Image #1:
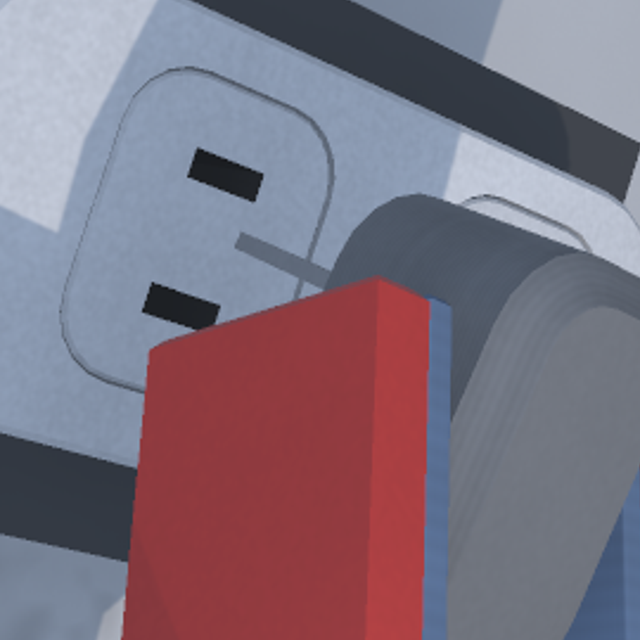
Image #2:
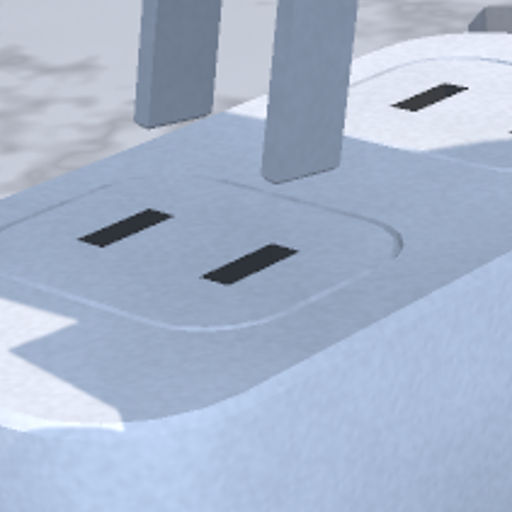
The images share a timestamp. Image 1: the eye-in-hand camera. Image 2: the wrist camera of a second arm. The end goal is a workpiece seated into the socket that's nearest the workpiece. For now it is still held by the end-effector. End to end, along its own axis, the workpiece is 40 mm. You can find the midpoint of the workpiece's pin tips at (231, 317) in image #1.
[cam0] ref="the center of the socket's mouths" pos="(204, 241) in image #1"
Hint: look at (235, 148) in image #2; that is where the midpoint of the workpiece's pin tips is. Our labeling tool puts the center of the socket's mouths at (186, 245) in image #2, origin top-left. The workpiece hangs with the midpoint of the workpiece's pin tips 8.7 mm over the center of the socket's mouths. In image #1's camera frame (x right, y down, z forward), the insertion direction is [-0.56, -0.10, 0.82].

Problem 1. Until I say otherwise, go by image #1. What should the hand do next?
Tilt the workpiece's rear end 6.9° toward the top of the picture and 5.8° toward the viewer, pivoting on its tip. Roll it 2.2° anticlockwise, as seen from its rear end. Move the workpiece 5.8 mm toward the top of the picture. Then guide it straight in.
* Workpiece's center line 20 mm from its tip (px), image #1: (376, 394)
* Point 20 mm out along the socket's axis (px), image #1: (327, 271)
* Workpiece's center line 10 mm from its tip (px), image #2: (247, 10)
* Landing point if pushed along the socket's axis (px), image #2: (243, 263)
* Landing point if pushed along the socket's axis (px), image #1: (182, 302)
